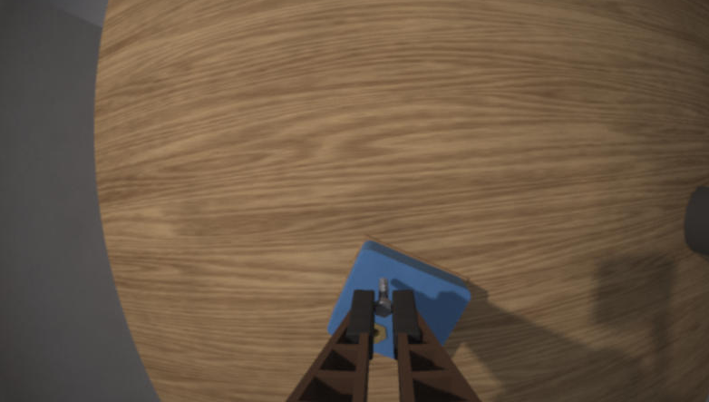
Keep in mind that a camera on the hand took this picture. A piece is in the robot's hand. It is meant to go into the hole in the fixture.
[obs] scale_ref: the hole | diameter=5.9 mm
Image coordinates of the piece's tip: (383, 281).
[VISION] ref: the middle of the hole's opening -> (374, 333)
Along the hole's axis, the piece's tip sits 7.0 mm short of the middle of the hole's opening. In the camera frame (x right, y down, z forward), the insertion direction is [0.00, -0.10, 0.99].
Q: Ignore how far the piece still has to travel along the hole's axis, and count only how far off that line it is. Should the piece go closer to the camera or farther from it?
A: Farther

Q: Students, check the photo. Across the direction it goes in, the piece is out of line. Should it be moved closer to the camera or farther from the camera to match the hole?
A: Farther

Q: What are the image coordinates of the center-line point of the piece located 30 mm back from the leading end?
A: (383, 306)

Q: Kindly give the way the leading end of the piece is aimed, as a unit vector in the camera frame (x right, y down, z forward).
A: [0.00, -0.13, 0.99]

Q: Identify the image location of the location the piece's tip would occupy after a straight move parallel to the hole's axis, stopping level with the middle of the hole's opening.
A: (383, 276)
